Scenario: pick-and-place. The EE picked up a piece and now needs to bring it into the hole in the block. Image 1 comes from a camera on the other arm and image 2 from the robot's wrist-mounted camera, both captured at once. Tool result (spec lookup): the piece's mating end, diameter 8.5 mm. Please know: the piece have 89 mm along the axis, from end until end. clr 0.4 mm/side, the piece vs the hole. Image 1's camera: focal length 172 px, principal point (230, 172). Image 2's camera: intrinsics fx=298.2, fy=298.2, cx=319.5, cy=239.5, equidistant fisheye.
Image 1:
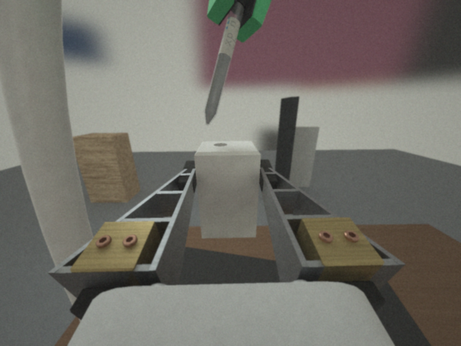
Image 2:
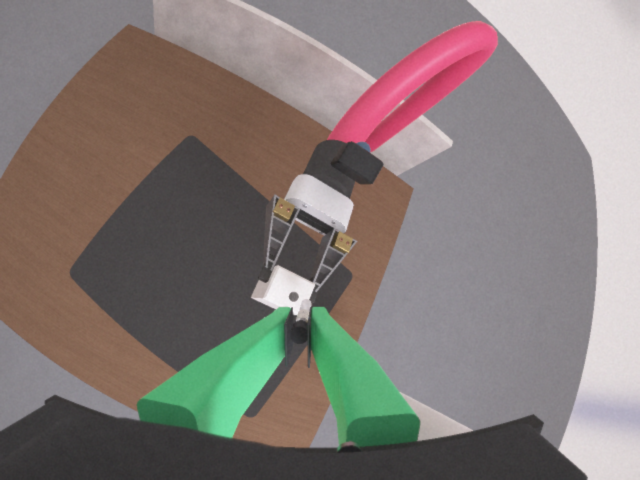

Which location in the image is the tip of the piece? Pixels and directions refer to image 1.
(207, 124)

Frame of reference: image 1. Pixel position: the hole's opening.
(220, 144)

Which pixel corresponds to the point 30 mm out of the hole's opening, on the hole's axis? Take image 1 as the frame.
(218, 95)

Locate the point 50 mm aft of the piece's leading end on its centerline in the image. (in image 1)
(227, 47)

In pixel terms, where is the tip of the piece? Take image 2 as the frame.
(306, 302)

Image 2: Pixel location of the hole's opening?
(293, 296)

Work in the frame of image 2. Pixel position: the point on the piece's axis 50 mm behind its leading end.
(303, 317)

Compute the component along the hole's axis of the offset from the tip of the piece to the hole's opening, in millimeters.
12.9 mm

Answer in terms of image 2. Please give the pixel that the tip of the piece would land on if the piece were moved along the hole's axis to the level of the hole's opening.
(301, 301)

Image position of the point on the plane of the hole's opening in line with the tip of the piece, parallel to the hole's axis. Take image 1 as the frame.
(208, 144)

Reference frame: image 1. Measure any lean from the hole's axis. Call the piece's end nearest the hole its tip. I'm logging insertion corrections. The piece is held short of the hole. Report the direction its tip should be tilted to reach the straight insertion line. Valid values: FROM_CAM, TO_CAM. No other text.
FROM_CAM

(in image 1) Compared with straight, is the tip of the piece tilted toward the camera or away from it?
The tip is tilted 19° toward the camera.

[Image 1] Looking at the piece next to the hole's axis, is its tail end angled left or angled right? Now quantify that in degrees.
right, 17°

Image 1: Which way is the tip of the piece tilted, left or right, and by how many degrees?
Left, 17 degrees

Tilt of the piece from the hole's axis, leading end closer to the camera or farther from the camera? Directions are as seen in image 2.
farther
